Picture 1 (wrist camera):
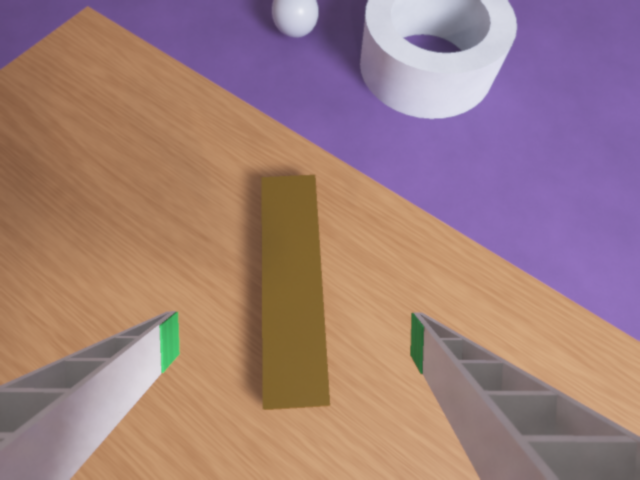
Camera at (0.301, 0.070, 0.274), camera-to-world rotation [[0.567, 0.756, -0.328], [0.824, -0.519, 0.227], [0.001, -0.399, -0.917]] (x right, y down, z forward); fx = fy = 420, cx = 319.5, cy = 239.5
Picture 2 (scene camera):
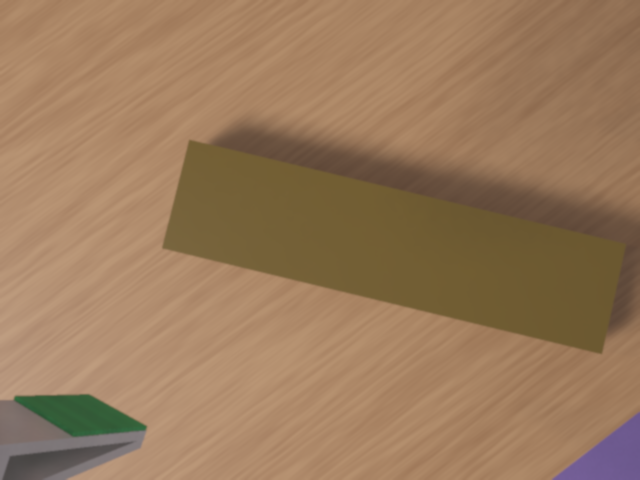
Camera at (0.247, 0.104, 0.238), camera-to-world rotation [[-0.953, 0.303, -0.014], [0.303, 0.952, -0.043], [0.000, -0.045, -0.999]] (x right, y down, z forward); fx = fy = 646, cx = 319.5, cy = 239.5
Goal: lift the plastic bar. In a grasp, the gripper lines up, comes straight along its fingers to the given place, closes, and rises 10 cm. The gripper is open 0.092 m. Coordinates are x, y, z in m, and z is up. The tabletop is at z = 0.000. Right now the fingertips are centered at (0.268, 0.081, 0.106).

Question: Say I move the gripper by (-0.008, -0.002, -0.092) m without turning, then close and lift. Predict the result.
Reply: It's held firmly, and lifts cleanly.

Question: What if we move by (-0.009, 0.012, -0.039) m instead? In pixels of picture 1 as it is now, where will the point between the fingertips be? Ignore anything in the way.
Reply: (309, 318)

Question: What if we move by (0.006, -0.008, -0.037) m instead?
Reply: (292, 368)

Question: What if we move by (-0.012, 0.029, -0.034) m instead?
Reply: (334, 293)

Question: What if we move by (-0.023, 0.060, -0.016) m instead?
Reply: (374, 230)
